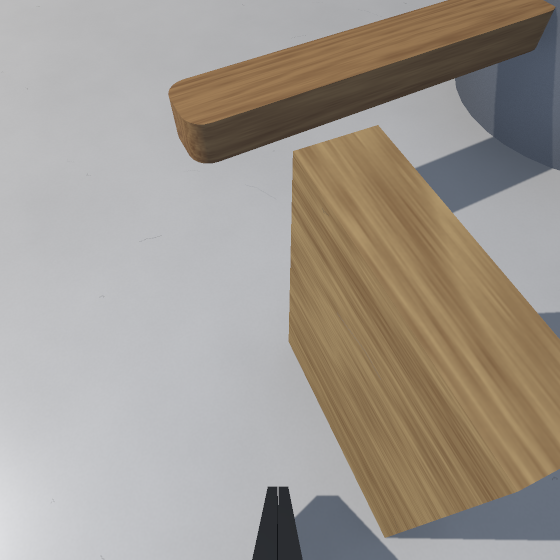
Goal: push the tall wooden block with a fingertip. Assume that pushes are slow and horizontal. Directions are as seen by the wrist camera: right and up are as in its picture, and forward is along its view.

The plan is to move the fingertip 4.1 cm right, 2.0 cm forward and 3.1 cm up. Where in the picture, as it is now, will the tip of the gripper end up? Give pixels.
[412, 369]

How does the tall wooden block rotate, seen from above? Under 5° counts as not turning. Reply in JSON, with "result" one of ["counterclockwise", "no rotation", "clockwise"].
{"result": "counterclockwise"}

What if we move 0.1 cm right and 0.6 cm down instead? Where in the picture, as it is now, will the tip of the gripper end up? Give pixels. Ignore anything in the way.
[280, 524]

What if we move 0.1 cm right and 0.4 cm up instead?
[280, 488]
